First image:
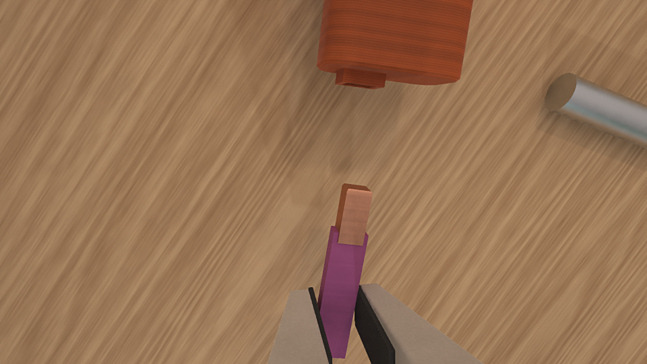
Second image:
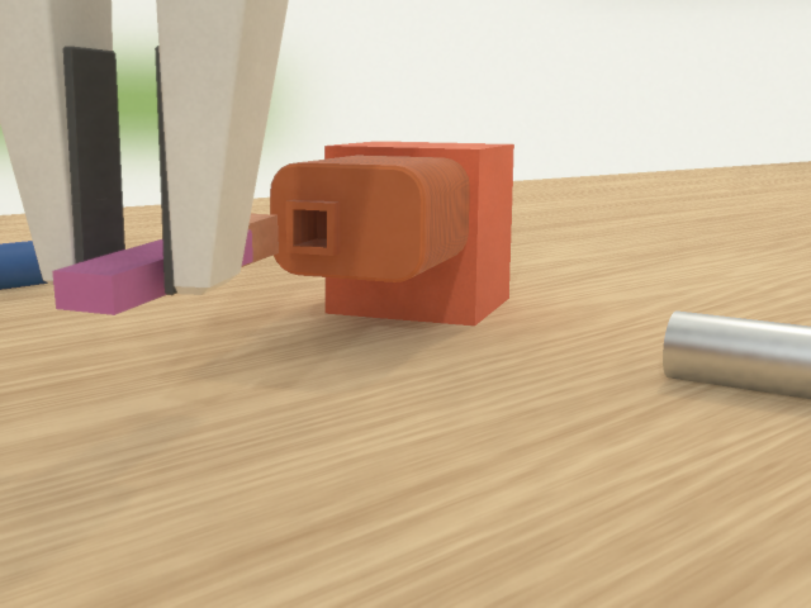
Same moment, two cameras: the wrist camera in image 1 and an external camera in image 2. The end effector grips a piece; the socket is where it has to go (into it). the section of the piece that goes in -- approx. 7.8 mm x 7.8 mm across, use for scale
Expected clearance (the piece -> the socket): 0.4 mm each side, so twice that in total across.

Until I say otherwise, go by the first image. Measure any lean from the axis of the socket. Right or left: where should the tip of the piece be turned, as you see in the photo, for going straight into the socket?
left

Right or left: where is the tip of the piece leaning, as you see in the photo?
right

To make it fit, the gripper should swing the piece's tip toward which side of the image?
Left

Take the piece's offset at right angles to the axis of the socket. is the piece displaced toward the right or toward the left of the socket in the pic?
toward the right

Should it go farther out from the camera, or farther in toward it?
Farther out from the camera, 2 mm.

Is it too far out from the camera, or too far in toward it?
Too far in toward the camera, 2 mm.

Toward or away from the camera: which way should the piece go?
Away from the camera

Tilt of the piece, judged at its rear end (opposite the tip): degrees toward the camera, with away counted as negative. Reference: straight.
-2°

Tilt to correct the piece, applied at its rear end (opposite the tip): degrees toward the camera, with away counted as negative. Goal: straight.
2°

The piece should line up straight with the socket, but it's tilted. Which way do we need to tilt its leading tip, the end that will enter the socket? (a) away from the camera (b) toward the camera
a
